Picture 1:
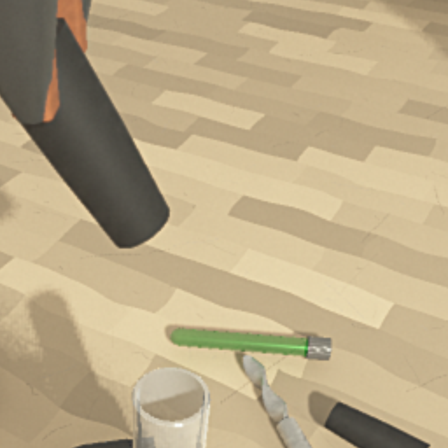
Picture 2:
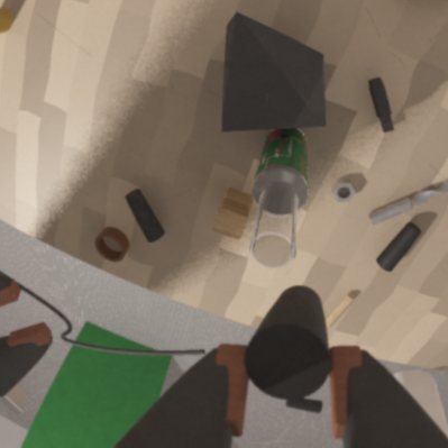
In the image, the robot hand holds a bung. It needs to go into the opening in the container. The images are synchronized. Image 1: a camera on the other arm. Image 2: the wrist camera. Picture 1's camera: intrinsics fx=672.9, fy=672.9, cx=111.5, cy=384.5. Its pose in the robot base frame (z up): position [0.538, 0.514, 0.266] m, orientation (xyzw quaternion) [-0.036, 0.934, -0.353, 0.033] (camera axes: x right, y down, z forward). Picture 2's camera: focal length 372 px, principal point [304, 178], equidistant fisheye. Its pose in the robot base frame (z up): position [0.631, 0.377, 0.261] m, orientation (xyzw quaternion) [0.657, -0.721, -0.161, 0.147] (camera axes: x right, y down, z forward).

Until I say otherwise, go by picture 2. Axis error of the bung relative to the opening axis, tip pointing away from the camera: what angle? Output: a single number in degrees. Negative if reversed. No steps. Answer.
+29

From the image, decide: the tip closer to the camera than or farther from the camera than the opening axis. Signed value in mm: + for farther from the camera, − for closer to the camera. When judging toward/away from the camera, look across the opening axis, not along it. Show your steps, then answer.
Picture 2: tip at [299, 307], opening at [272, 251]
Picture 1: tip at [141, 225], opening at [171, 394]
Let g be the gap along the axis, d the offset away from picture 2's camera, and s the offset to the right in picture 2
s ≈ 11.2 mm
In picture 2 it looks 16.9 mm out along the axis: 0.6 g + 0.8 d - 0.05 s = 16.9
In picture 1 it looks 37.8 mm out along the axis: 0.65 g - 0.13 d + 0.75 s = 37.8
Solving: g = 43.1 mm, d = -10.5 mm
Answer: -10.5
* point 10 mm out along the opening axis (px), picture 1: [172, 368]
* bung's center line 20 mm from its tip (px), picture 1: [94, 153]
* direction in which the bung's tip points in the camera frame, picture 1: [0.52, 0.60, 0.61]
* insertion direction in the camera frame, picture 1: [0.04, 0.66, 0.75]
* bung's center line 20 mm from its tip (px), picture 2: [295, 327]
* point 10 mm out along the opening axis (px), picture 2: [270, 265]
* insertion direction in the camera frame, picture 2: [0.00, -0.43, 0.90]
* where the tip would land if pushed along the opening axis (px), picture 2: [300, 233]
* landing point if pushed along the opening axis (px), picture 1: [141, 358]

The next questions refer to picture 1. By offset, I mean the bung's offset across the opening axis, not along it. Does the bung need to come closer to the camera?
Yes.

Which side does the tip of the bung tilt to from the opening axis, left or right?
right

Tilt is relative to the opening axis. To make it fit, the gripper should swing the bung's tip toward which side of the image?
Left
